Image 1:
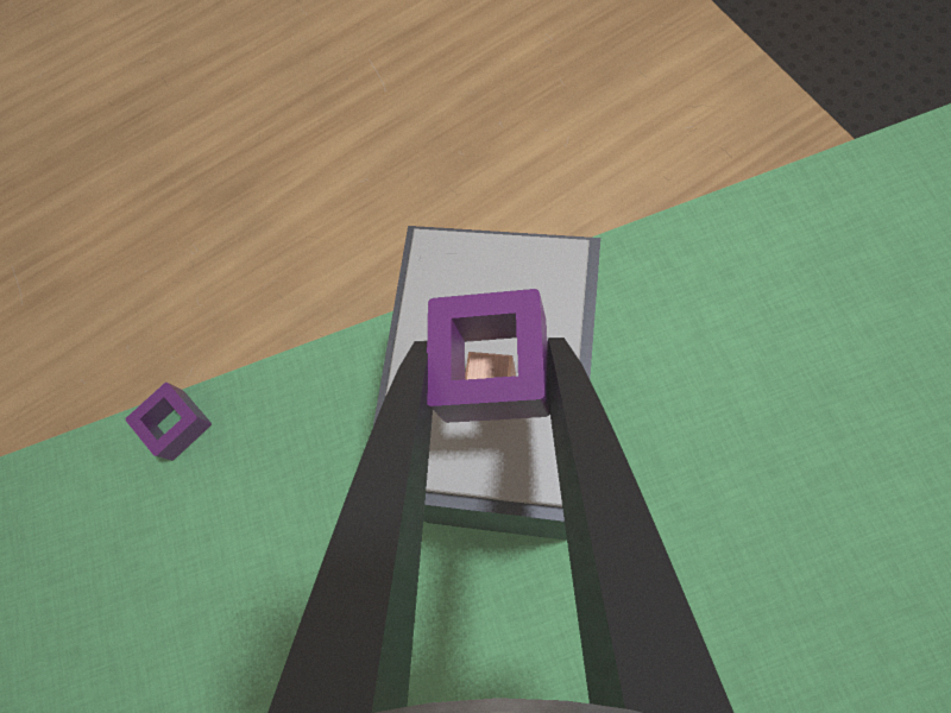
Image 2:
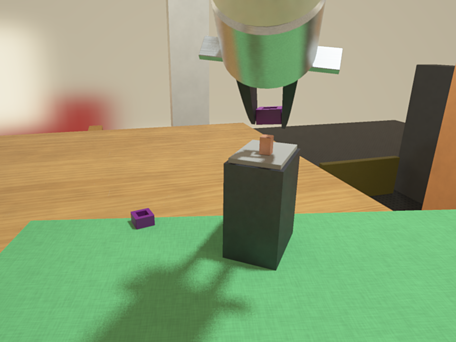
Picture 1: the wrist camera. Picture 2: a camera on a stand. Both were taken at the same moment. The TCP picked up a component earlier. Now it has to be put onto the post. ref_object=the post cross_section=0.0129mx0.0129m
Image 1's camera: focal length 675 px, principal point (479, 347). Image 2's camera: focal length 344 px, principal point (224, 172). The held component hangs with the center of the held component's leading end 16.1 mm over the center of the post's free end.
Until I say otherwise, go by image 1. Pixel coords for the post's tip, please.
(487, 374)
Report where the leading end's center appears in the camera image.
(495, 368)
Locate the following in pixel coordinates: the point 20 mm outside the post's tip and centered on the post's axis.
(480, 352)
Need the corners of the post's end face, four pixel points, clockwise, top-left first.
(470, 353), (509, 356), (505, 395), (465, 391)
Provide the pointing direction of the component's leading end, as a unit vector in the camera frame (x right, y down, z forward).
[0.19, 0.34, 0.92]
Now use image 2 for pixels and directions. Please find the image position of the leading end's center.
(270, 122)
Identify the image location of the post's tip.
(266, 135)
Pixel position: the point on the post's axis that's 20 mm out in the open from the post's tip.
(267, 118)
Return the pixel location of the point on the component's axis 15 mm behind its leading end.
(269, 109)
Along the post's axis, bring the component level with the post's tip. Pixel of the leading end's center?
(269, 136)
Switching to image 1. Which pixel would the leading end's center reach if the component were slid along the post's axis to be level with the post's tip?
(499, 384)
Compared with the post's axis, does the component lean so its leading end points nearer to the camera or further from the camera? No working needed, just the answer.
Nearer
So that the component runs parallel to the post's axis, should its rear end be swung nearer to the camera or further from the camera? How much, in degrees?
Nearer, 3 deg
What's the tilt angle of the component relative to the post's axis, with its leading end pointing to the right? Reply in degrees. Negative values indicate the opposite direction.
4
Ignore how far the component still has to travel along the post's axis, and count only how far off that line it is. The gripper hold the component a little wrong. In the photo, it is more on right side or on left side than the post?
Right side
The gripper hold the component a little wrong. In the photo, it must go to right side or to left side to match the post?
Left side
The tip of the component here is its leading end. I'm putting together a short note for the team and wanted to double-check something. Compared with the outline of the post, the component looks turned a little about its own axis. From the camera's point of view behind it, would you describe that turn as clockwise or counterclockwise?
Counterclockwise
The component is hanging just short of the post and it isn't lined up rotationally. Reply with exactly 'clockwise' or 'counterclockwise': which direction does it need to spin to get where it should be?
clockwise
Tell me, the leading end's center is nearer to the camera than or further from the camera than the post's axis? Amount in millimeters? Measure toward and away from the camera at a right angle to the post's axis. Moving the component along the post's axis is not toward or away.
Nearer, 3.9 mm
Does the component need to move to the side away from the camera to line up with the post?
Yes
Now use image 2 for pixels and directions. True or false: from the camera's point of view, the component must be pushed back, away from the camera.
True
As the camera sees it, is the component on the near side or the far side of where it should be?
the near side
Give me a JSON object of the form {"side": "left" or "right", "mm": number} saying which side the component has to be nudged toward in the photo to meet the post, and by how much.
{"side": "left", "mm": 2.9}
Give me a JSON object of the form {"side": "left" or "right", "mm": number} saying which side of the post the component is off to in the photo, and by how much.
{"side": "right", "mm": 2.9}
